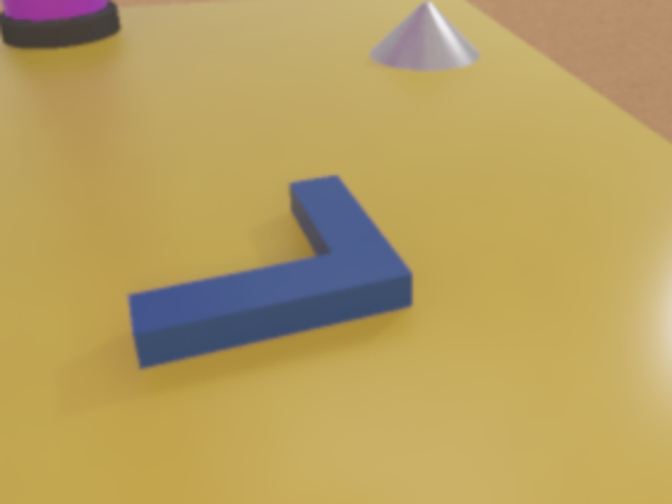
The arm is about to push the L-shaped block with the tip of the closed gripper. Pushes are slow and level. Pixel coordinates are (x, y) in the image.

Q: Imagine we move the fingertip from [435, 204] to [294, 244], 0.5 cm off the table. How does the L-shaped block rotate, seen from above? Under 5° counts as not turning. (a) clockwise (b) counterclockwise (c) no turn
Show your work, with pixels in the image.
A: In the image, it goes mostly left.
The center of mass is at [300, 268]. Projected to the push's height, it's at [300, 273].
The push's line passes above the center of mass.
Pushing left, above the center of mass, turns it counterclockwise.
Answer: b
